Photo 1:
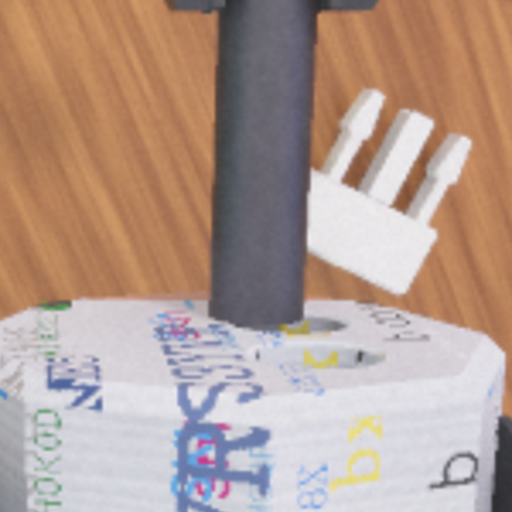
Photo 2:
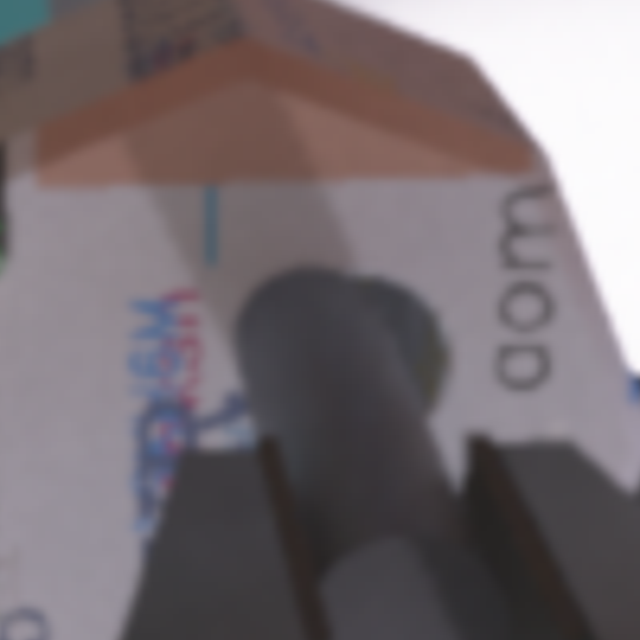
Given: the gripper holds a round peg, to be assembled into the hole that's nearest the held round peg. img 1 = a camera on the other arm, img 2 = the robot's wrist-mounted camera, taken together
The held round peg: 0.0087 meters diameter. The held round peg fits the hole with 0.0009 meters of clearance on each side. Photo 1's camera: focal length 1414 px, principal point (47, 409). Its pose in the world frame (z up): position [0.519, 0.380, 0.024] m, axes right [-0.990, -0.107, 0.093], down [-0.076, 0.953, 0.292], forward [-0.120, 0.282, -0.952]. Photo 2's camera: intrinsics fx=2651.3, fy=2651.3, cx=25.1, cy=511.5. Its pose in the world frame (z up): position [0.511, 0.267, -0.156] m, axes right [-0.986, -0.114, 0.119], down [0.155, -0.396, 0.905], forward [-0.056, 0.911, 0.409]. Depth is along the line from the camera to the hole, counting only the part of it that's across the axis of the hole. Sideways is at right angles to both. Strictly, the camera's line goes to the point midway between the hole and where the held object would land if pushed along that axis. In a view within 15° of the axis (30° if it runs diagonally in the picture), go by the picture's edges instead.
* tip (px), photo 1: (256, 316)
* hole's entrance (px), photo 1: (288, 321)
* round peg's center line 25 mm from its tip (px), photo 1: (266, 37)
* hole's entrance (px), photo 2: (355, 364)
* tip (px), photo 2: (308, 339)
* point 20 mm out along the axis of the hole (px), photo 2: (403, 491)
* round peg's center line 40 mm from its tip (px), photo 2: (406, 627)
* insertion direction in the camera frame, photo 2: [-0.01, -0.37, 0.93]
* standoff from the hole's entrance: 0.2 mm
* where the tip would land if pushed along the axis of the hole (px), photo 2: (308, 338)
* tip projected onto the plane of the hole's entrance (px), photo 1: (255, 318)
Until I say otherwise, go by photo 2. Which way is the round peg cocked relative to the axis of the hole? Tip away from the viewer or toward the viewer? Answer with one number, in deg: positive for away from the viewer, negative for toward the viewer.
0.0
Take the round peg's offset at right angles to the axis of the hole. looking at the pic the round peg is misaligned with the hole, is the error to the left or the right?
to the left
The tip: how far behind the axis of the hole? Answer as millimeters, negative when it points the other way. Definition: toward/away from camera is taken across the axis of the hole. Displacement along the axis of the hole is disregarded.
-2.4
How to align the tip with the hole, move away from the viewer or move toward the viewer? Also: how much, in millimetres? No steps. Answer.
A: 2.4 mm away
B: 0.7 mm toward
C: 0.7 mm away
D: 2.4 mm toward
A
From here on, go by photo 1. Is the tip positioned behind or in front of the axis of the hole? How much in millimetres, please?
behind, 1.2 mm
